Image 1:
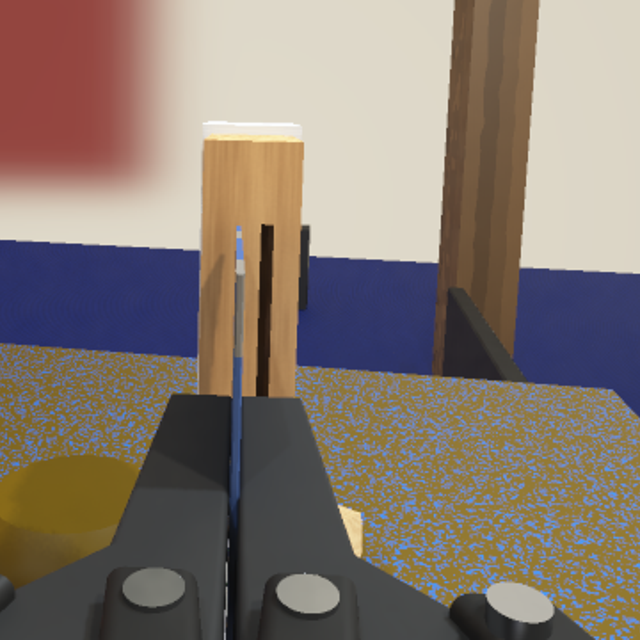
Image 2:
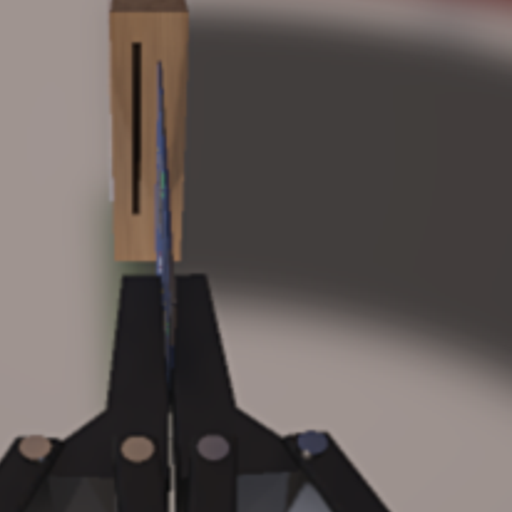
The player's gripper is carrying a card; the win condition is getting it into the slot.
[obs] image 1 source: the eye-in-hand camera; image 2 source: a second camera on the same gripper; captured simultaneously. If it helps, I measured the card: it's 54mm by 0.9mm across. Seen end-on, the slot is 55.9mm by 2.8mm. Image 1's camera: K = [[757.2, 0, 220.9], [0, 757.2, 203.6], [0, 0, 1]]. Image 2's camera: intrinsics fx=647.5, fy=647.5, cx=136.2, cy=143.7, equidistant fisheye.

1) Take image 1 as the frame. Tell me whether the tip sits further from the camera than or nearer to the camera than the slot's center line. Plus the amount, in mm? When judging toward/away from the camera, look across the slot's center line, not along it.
nearer, 1.5 mm
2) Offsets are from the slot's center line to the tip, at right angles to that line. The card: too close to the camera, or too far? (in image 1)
Too close
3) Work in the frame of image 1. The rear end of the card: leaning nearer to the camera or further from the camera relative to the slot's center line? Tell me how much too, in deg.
nearer, 5.6 deg
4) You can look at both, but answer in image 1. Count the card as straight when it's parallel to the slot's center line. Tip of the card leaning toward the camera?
No
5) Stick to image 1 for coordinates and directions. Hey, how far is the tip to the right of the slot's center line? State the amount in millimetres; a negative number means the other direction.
-6.1
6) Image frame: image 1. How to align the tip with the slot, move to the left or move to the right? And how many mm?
right, 6.1 mm
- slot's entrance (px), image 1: [263, 349]
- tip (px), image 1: [235, 352]
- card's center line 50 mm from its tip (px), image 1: [234, 427]
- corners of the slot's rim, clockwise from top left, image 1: [261, 224], [274, 224], [266, 470], [253, 469]
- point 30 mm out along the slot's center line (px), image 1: [267, 401]
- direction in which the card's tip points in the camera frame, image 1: [0.02, -0.03, 1.00]
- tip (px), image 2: [158, 147]
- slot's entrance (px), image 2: [136, 134]
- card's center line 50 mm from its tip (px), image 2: [162, 269]
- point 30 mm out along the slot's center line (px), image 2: [136, 187]
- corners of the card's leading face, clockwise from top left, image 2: [158, 65], [161, 65], [158, 217], [155, 217]
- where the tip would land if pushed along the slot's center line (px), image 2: [157, 138]
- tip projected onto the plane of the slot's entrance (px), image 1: [235, 343]
